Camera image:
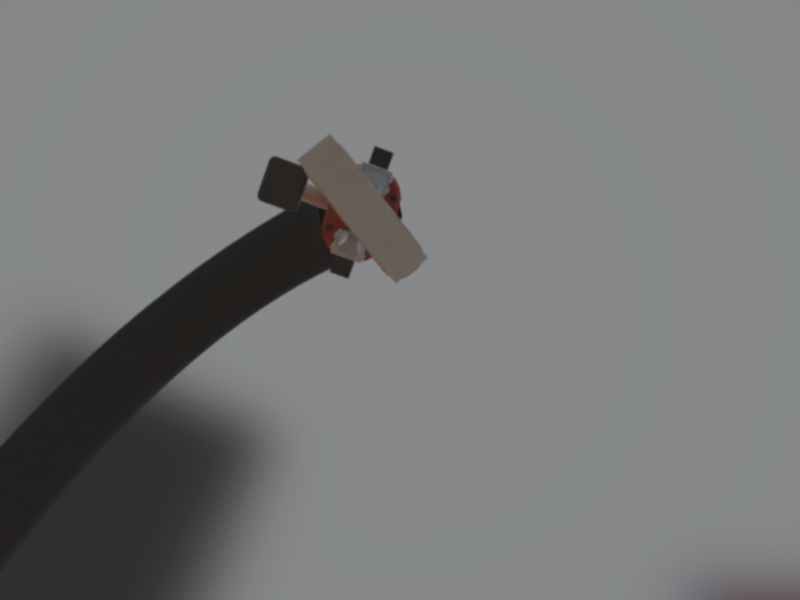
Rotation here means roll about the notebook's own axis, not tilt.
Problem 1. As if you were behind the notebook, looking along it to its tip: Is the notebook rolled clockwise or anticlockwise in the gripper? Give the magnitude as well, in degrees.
31° anticlockwise
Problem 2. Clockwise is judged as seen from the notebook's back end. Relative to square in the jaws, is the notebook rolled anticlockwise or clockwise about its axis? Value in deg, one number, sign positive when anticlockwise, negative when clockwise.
31
